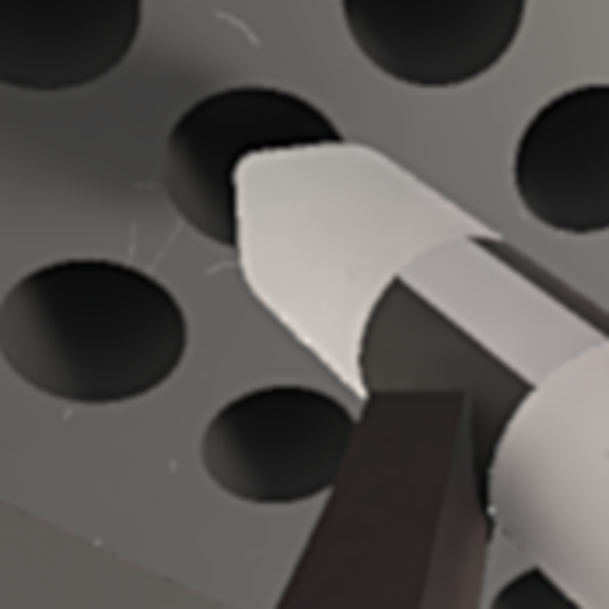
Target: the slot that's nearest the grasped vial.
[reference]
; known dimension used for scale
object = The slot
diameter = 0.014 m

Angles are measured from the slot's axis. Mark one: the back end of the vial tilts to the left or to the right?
right
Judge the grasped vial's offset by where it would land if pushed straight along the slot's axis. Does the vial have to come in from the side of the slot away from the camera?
No
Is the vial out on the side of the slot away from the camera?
No
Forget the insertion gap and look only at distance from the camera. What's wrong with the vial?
Too close to the camera.
